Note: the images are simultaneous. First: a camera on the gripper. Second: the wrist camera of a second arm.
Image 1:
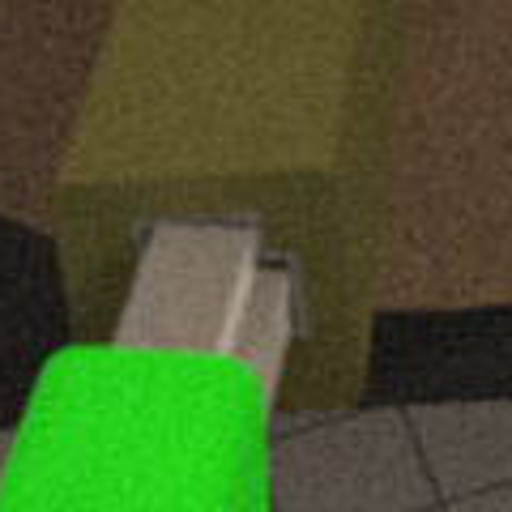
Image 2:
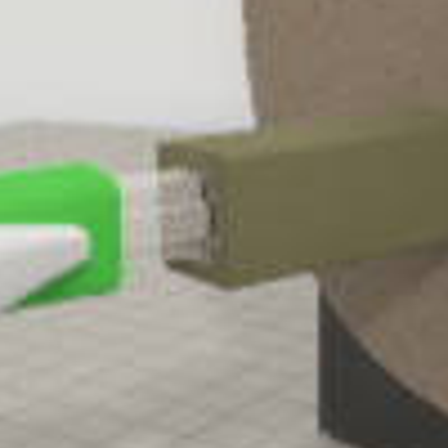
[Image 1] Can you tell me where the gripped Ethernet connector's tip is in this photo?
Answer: (209, 293)

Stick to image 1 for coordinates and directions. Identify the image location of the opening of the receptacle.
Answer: (208, 298)

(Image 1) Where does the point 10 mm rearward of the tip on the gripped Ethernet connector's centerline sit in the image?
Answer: (177, 398)

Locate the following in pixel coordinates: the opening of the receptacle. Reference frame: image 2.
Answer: (193, 215)

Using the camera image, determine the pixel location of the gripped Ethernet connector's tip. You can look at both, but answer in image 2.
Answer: (191, 211)

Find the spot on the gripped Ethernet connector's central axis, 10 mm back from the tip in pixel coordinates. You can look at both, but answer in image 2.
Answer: (132, 221)

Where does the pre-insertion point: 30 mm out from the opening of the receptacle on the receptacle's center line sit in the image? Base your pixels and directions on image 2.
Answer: (12, 248)

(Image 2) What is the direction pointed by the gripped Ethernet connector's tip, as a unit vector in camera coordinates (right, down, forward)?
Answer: [0.88, -0.21, 0.42]

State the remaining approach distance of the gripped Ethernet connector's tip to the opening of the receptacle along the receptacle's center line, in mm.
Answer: 0 mm

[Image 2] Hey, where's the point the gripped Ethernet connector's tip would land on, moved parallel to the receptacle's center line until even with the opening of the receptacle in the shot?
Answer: (193, 210)

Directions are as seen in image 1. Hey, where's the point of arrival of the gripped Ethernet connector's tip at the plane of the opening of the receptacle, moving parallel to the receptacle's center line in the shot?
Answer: (210, 290)

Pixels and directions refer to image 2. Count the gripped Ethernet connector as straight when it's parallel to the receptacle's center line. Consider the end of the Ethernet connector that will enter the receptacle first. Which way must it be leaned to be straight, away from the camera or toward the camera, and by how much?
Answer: Away from the camera, 3°

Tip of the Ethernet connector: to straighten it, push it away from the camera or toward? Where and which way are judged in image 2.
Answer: Away

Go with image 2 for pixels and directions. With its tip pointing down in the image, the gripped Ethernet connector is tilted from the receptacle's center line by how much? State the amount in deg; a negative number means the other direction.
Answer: 1

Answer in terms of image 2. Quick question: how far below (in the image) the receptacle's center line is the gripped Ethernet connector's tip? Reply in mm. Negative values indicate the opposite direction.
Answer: -1

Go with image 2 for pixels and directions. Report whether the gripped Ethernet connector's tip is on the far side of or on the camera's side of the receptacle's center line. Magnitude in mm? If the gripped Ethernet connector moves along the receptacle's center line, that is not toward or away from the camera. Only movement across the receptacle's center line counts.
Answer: 0 mm

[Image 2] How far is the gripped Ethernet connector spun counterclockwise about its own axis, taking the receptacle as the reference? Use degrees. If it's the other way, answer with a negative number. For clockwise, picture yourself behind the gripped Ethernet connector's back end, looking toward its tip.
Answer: -5

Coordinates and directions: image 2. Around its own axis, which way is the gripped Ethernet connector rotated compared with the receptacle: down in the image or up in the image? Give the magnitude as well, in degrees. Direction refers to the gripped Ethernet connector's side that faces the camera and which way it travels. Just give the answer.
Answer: 5 degrees down
